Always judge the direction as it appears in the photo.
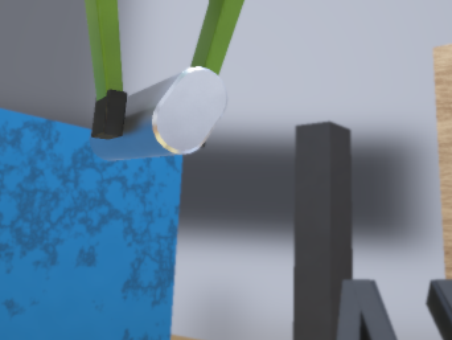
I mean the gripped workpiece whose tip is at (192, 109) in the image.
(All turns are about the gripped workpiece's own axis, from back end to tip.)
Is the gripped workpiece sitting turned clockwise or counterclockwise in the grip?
clockwise
